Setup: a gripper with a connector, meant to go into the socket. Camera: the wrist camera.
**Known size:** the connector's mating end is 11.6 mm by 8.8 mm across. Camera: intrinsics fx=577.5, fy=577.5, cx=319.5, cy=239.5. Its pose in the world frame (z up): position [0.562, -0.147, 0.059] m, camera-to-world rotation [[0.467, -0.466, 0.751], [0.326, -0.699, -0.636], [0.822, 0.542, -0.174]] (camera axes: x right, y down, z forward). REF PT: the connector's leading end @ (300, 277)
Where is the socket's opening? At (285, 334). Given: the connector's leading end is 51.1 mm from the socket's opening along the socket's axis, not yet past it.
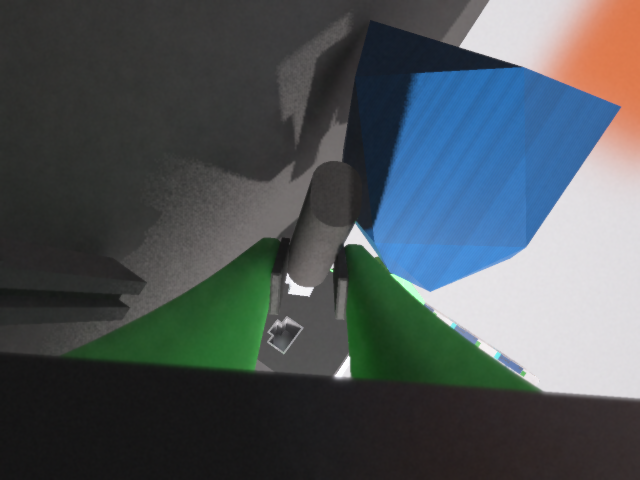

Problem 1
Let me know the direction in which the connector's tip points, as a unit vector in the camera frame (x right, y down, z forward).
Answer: [-0.18, 0.40, 0.90]
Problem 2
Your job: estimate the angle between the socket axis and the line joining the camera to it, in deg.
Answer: 17°
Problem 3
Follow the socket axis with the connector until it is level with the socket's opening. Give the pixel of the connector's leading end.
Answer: (290, 327)
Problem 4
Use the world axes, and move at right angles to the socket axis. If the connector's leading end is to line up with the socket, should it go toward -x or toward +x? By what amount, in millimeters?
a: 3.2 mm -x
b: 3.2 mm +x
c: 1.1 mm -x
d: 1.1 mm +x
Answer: a
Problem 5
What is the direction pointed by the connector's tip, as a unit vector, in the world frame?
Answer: [0.40, -0.91, -0.09]
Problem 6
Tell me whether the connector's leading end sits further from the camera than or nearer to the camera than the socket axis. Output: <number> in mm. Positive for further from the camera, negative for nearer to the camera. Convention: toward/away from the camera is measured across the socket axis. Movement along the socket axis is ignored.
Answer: +3.1
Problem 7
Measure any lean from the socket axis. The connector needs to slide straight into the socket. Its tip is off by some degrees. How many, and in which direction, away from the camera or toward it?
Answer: 2 degrees, away from the camera.
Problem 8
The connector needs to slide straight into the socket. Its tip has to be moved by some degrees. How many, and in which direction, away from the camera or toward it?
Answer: 2 degrees, toward the camera.
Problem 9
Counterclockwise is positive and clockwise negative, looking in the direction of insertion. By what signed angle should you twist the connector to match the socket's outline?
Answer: -31°
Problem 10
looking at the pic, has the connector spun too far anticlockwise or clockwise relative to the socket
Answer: anticlockwise
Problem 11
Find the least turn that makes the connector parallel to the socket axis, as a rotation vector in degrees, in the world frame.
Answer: [-4, -2, 0]
